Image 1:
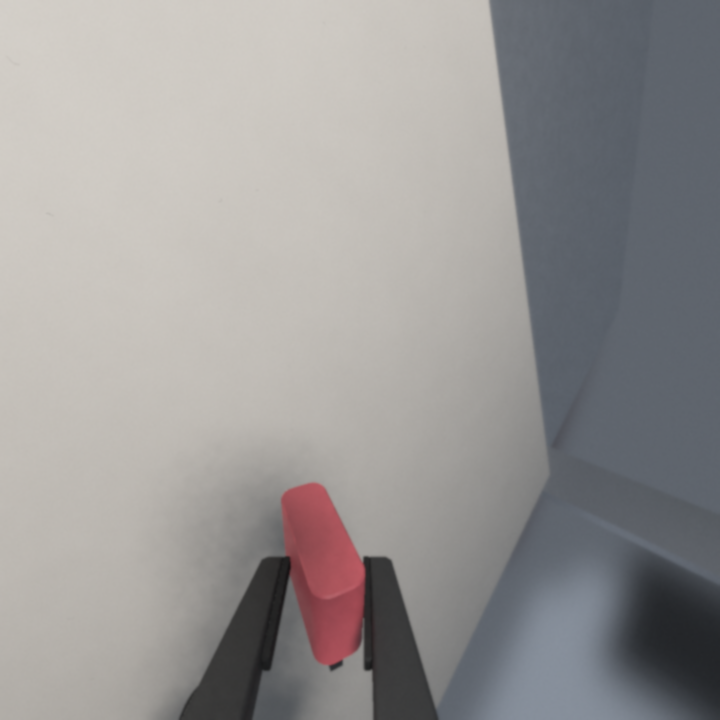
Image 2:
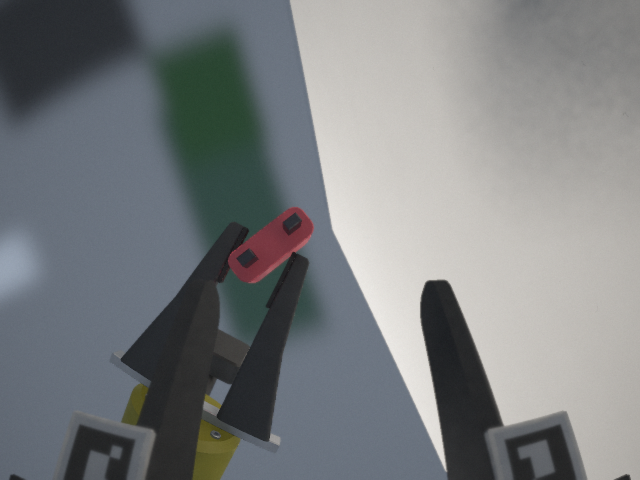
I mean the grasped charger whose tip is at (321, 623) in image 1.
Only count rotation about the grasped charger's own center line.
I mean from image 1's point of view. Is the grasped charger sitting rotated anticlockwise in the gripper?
yes
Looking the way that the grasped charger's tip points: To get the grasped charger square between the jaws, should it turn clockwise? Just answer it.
yes
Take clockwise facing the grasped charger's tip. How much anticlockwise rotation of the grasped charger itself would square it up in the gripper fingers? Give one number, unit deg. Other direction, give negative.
24.9
